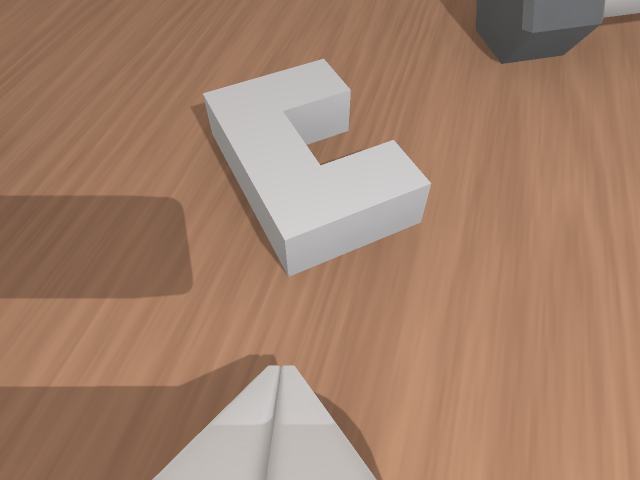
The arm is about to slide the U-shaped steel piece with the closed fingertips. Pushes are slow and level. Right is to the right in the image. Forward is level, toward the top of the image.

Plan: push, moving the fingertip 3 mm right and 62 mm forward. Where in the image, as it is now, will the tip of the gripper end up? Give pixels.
(298, 197)

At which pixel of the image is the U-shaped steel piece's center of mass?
(299, 158)

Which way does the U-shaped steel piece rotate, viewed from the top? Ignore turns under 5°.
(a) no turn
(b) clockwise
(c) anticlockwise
a
